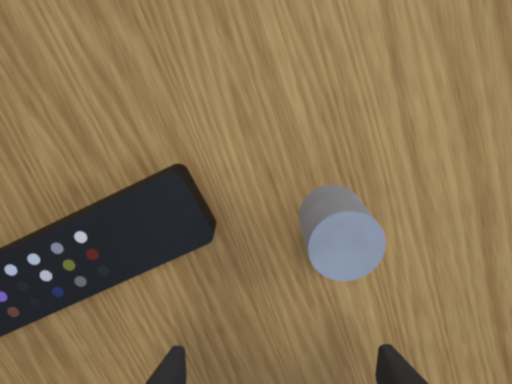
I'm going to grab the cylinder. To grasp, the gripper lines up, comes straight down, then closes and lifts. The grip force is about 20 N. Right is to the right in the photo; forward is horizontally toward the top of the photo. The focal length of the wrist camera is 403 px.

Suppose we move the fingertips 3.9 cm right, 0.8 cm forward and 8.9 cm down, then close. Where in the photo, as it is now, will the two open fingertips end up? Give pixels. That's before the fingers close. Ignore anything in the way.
(282, 231) and (401, 231)

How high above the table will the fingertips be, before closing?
2.8 cm

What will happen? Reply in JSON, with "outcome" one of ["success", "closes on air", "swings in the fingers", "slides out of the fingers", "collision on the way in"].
{"outcome": "success"}
